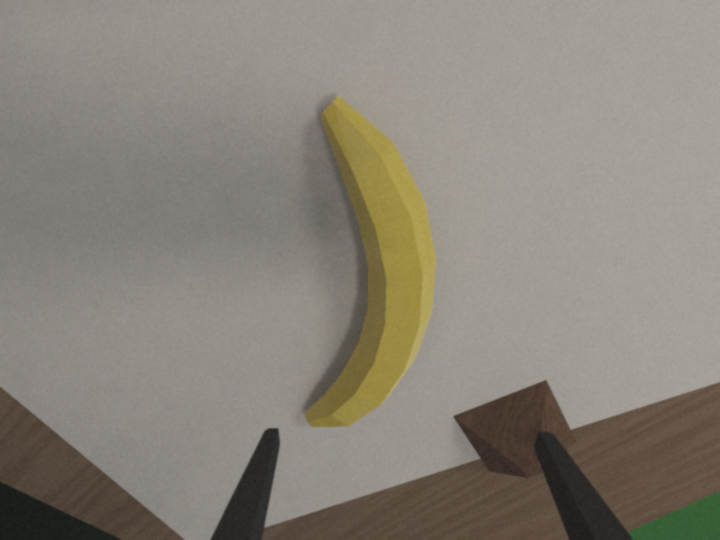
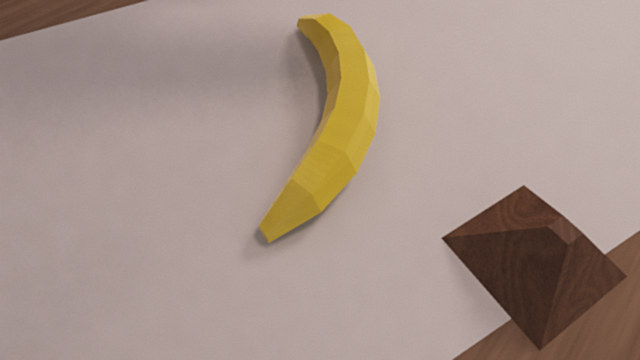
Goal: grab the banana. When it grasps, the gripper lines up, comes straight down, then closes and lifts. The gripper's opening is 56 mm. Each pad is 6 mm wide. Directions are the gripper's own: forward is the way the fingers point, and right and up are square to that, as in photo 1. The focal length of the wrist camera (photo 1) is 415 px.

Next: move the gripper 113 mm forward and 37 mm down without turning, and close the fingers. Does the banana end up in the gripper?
Yes

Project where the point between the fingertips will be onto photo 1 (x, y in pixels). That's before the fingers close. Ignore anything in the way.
[381, 303]

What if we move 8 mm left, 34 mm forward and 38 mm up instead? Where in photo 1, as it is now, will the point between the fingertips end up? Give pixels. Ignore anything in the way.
[372, 216]

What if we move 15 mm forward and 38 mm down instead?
[394, 483]
